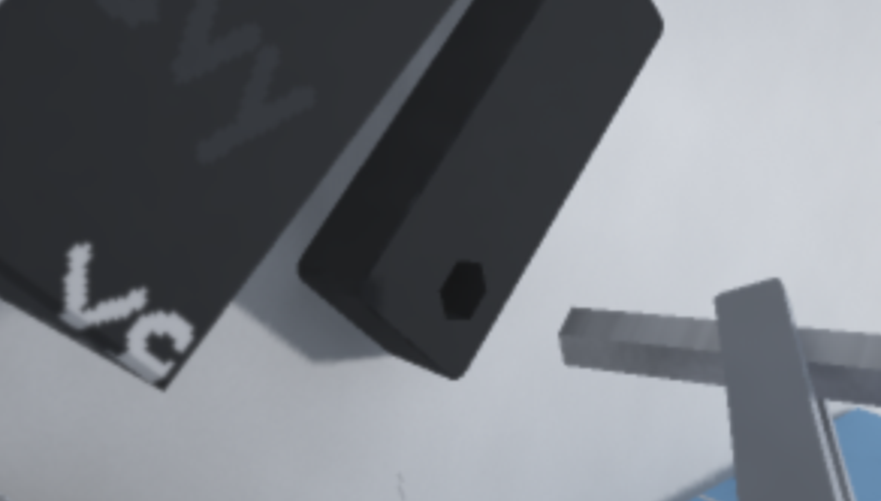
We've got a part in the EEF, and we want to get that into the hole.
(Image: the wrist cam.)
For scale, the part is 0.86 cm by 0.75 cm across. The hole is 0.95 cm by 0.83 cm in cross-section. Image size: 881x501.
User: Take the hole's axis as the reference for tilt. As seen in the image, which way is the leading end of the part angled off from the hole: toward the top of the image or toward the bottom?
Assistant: bottom

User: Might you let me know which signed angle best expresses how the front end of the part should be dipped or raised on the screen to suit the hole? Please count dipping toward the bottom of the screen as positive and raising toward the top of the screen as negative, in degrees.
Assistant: -10°

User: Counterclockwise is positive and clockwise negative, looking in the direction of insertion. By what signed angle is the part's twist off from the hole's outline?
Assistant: -7°

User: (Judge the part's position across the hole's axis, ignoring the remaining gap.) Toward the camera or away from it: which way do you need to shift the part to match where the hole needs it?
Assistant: Toward

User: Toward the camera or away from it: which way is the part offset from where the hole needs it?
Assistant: Away

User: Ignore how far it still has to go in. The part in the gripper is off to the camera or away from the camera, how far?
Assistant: Away from the camera, 3.0 mm.

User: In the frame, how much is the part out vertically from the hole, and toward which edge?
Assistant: 1.0 mm, toward the bottom edge
